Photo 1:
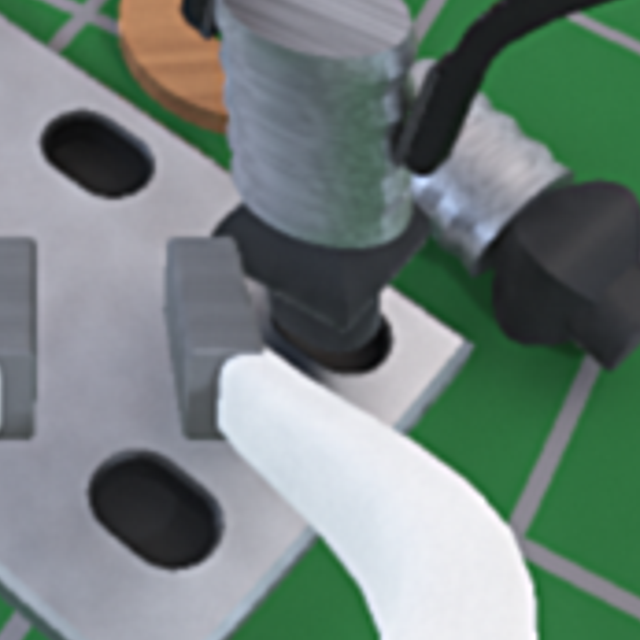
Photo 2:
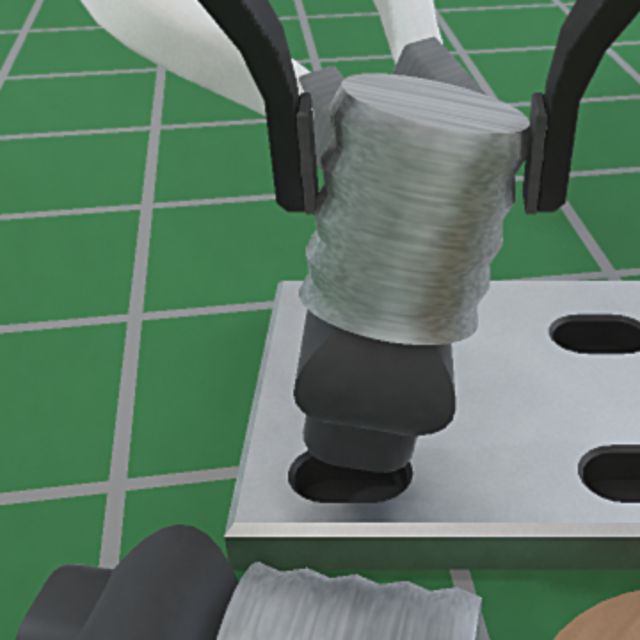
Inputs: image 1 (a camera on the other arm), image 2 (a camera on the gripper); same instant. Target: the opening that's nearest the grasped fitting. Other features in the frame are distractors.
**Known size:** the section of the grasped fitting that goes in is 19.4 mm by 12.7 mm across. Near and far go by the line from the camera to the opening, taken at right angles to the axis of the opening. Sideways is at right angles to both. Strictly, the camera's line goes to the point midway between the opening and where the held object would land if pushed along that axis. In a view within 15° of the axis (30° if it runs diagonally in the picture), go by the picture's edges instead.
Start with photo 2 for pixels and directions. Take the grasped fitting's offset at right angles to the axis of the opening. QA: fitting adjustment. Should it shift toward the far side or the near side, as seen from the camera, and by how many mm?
Near side, 1.9 mm
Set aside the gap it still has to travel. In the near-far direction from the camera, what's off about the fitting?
It's too far from the camera.
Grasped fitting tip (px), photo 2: [357, 445]
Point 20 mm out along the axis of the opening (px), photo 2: [346, 381]
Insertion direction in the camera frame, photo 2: [0.00, 0.81, 0.59]
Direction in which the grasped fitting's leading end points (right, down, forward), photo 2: [-0.20, 0.80, 0.56]
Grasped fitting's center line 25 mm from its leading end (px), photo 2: [385, 326]
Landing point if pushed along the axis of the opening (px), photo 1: [317, 326]
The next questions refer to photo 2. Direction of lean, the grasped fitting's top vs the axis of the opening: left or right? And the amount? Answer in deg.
12 degrees right
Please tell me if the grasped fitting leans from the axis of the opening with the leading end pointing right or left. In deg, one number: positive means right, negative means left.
-12
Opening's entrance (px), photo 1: [331, 322]
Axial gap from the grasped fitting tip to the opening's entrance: 4.4 mm
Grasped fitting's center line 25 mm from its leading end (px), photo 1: [320, 204]
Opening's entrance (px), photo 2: [350, 473]
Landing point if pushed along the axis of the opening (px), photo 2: [358, 465]
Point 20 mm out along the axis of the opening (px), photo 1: [354, 253]
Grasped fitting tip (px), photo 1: [322, 311]
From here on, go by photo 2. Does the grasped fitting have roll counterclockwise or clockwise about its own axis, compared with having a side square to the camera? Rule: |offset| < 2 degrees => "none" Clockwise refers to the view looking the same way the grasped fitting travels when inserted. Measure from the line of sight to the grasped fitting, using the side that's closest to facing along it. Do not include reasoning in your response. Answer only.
Counterclockwise
